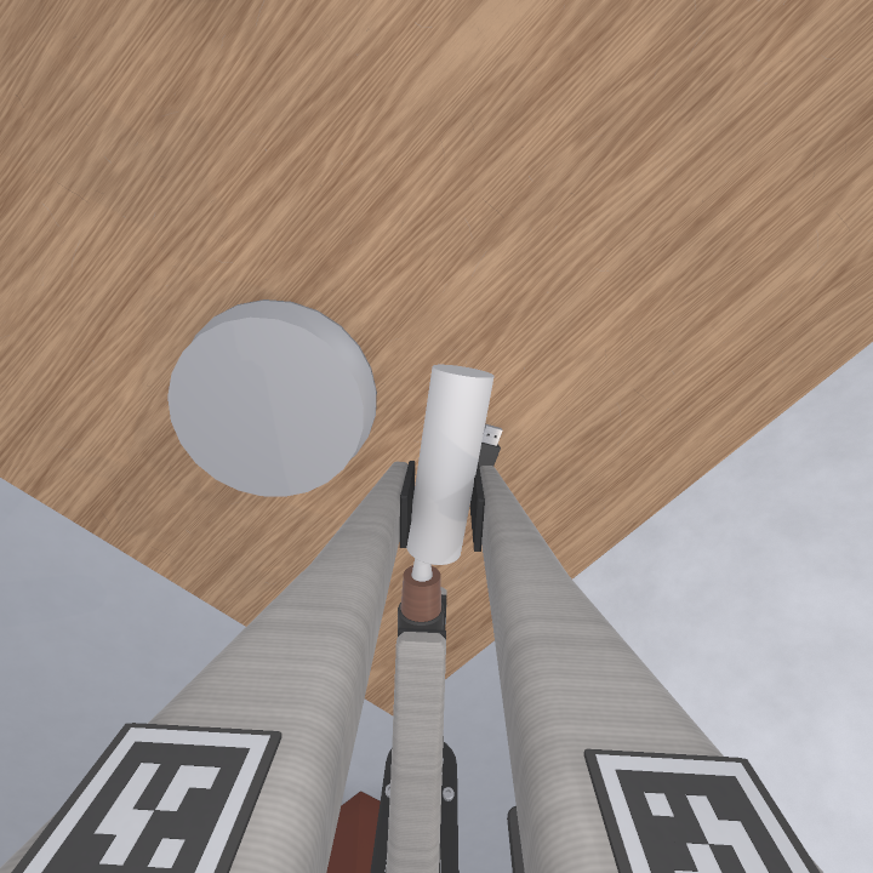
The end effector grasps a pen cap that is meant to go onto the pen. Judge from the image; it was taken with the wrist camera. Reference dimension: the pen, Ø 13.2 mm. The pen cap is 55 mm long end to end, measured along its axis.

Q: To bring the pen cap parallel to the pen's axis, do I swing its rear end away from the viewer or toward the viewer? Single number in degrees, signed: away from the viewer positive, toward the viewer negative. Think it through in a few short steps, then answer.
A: If it were straight, the pen cap would be seen about 58° from end-on
It's seen about 58° from end-on
Its rear end leans 58 - 58 = 0°
=> 0
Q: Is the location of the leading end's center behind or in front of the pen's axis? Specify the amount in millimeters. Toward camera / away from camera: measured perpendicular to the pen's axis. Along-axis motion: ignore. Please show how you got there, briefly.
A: Leading end at (433, 549), pen at (422, 552)
Gap along the axis ≈ 2.7 mm
Pushed straight on, it lands at (433, 557)
Its miss has a component of 4.4 px toward the viewer
Scale that way ≈ 1.83 px/mm
Offset = 4.4 / 1.83 = 2.4 mm
=> 2.4 mm in front
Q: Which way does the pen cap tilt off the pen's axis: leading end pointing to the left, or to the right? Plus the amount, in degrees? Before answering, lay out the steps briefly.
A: Leading end at (433, 549)
50 mm back along its center line: (460, 388)
If it were straight, that would be at (439, 386)
The difference has a component of 20.8 px to the right
At about 3.72 px/mm, that's 20.8 / 3.72 = 5.6 mm
Its rear end leans asin(5.6 / 50) = 6° that way, so its leading end points to the left
=> 6° left
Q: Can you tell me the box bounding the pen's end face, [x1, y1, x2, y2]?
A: [416, 548, 429, 555]
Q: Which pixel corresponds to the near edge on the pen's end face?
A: (422, 555)
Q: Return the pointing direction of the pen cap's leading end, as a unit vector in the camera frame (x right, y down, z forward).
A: [-0.15, 0.94, 0.30]
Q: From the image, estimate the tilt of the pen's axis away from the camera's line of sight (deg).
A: 57
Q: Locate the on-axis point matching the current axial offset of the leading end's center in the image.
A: (422, 544)
